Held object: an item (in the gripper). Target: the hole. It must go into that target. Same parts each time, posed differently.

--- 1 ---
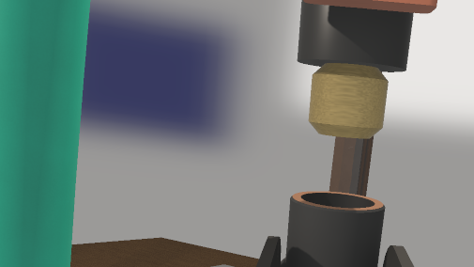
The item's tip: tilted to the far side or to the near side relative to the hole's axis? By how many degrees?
0 deg

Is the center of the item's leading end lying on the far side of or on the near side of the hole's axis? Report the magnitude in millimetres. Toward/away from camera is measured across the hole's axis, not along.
0.0 mm

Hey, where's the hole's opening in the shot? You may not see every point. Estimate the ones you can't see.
[337, 200]

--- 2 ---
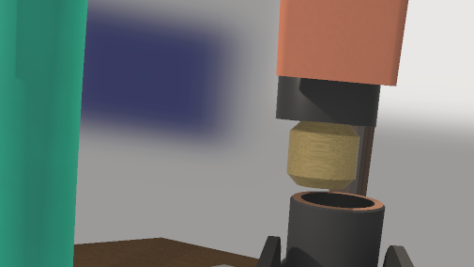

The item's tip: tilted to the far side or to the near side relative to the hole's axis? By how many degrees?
3 deg to the near side

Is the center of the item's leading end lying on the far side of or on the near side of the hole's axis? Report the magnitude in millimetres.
4.8 mm to the far side

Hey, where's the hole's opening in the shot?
[337, 200]

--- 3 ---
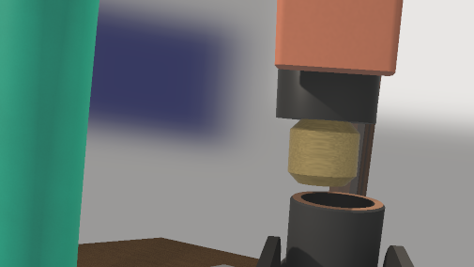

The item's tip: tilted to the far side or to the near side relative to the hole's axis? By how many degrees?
3 deg to the near side

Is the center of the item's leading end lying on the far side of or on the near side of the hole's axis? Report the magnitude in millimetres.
5.1 mm to the far side

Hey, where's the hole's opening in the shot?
[337, 200]

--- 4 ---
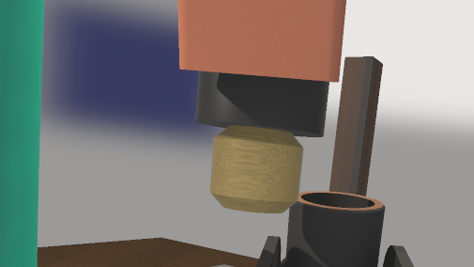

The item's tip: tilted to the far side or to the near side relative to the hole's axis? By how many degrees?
7 deg to the near side

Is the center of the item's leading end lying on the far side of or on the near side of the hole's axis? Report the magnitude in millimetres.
19.8 mm to the near side

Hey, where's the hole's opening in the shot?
[337, 200]

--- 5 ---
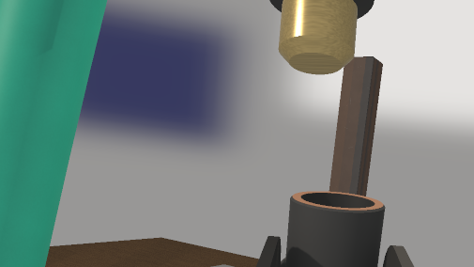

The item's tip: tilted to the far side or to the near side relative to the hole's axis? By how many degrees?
18 deg to the near side

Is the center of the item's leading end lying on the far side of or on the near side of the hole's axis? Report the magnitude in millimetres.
0.5 mm to the far side

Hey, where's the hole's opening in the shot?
[337, 200]

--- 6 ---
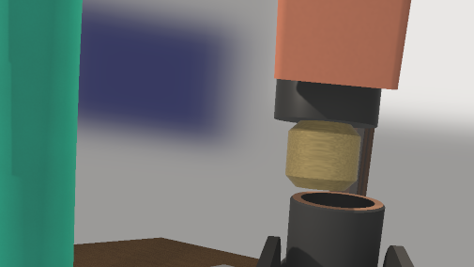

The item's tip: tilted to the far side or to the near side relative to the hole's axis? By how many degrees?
6 deg to the near side

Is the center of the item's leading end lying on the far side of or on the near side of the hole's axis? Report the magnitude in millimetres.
0.5 mm to the far side

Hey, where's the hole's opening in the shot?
[337, 200]

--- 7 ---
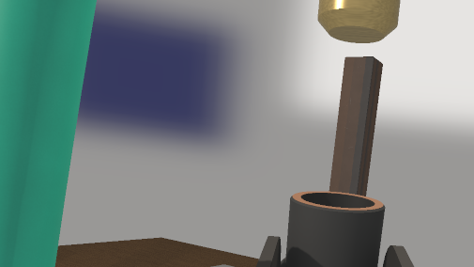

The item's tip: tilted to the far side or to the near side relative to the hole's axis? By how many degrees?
9 deg to the near side

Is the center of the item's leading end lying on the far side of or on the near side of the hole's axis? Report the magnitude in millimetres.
2.5 mm to the near side

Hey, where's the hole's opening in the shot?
[337, 200]

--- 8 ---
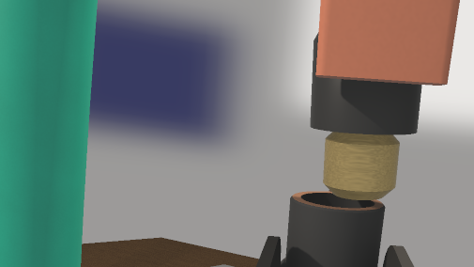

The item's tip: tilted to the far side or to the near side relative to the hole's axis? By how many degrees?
3 deg to the far side

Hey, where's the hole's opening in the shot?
[337, 200]
